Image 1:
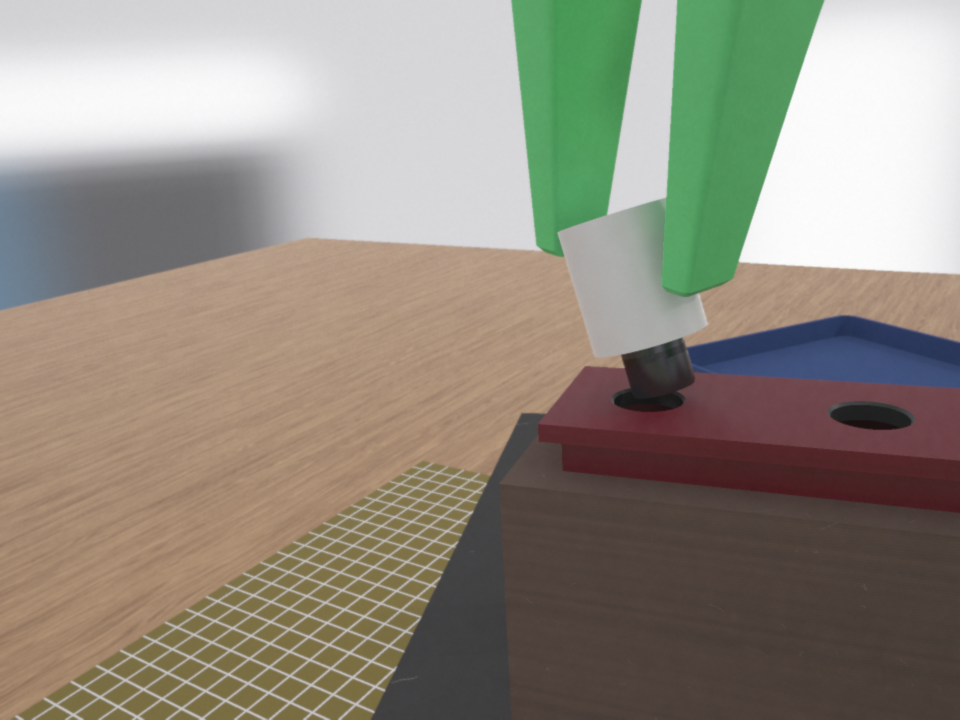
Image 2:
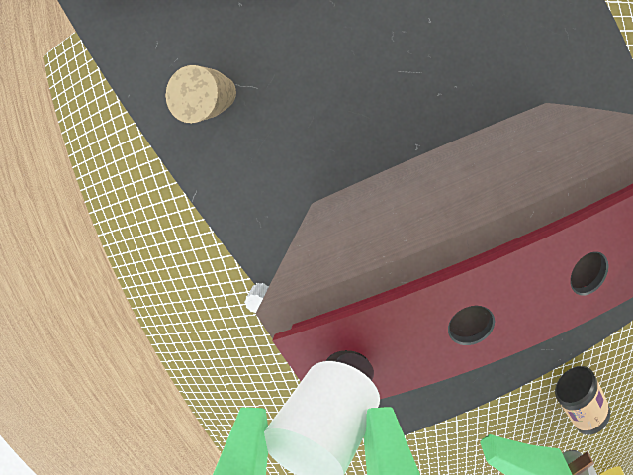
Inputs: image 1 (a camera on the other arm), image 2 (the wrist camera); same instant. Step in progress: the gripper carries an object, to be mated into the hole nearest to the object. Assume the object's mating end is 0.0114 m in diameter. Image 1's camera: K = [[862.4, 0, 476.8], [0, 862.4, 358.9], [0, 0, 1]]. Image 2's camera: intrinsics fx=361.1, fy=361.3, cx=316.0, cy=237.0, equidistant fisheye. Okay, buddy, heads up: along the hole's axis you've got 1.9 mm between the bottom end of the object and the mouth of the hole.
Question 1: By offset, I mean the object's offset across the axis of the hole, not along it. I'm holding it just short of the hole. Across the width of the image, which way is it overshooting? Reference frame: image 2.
To the right.

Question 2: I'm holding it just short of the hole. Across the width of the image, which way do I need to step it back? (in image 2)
To the left.

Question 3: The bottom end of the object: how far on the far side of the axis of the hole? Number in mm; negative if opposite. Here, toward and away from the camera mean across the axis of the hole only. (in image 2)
-1.8

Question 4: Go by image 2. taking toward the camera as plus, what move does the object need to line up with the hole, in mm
-1.8 mm

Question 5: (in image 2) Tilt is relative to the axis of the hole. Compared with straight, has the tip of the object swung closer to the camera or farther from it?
closer

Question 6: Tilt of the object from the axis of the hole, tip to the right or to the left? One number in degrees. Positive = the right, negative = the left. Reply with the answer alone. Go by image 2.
18

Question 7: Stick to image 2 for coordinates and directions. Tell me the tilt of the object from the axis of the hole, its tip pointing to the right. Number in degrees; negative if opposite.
18
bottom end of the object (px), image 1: (664, 389)
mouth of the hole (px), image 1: (648, 398)
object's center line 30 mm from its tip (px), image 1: (617, 226)
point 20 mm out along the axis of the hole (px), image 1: (648, 289)
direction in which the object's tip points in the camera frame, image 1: [0.30, 0.95, 0.08]
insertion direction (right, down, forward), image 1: [0.06, 0.95, 0.30]
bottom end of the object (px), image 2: (355, 368)
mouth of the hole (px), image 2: (347, 367)
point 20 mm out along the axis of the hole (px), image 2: (341, 421)
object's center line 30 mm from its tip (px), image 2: (305, 451)
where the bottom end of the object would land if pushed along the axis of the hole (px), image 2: (355, 363)
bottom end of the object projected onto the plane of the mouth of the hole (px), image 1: (664, 398)
